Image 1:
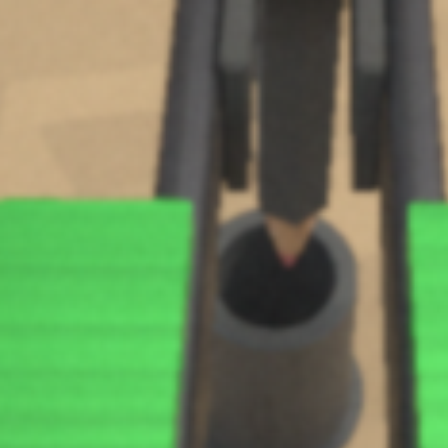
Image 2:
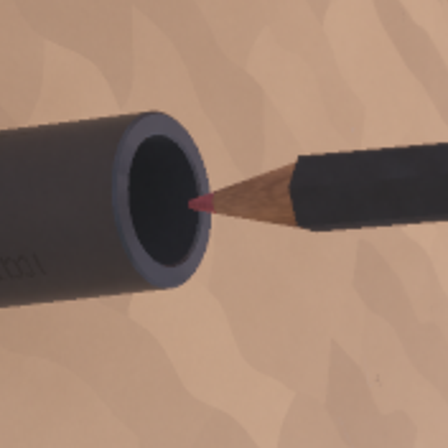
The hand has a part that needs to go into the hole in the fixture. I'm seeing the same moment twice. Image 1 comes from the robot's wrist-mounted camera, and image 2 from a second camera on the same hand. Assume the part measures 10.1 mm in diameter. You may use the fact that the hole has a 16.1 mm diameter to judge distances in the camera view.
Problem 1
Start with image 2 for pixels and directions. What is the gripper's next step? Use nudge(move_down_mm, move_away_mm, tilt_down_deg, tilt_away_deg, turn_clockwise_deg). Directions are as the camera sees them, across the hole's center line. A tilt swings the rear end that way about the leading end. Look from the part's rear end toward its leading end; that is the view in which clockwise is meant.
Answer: nudge(-1.0, -1.4, -2, 1, 0)
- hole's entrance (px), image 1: (275, 273)
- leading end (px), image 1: (288, 261)
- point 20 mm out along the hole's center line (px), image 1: (276, 178)
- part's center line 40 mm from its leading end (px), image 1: (297, 61)
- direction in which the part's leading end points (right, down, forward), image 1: [-0.05, 0.74, 0.67]
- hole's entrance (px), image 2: (167, 199)
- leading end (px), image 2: (190, 204)
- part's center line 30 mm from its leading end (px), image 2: (423, 184)
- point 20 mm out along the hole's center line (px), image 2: (323, 180)
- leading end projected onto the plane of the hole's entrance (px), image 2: (174, 206)
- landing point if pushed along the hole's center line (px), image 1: (288, 270)
